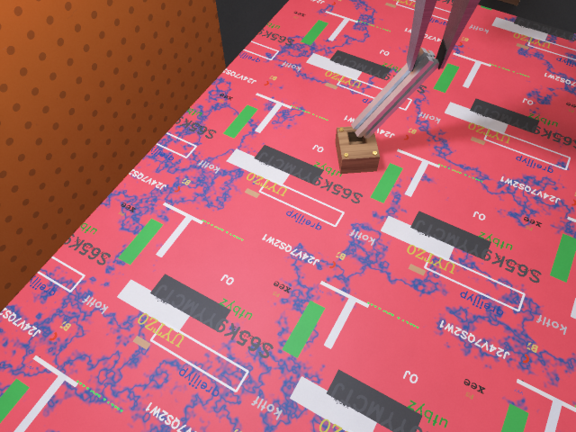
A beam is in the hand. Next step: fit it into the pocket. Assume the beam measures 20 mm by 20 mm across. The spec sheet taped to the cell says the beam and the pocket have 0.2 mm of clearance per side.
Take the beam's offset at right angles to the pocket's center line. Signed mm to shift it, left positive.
2 mm
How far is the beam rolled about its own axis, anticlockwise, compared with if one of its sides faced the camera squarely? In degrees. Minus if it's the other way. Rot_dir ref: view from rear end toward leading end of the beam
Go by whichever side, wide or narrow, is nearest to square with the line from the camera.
-35.1
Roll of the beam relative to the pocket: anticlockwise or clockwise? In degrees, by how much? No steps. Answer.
Anticlockwise, 17.2°
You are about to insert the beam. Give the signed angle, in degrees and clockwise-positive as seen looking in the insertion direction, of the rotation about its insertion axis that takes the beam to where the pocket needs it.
+17.2°
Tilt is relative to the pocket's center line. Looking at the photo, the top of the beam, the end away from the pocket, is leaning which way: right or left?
right
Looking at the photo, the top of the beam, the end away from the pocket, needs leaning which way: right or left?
left
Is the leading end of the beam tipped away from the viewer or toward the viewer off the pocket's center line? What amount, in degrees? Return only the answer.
Toward, 13.3°
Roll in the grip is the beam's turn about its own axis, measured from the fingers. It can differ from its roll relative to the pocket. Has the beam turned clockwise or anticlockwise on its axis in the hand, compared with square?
Anticlockwise
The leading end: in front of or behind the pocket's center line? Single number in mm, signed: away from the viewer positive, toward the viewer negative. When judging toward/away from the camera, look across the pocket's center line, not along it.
0
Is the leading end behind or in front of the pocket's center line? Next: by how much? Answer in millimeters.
0 mm
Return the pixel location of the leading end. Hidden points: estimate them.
(359, 131)
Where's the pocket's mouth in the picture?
(356, 137)
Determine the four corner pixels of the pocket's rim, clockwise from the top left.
(347, 131), (363, 130), (366, 142), (350, 143)
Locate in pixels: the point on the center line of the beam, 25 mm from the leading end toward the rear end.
(372, 117)
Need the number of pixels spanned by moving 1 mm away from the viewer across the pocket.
0.6
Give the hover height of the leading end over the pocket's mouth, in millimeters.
11 mm
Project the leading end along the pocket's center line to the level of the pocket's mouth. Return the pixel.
(358, 137)
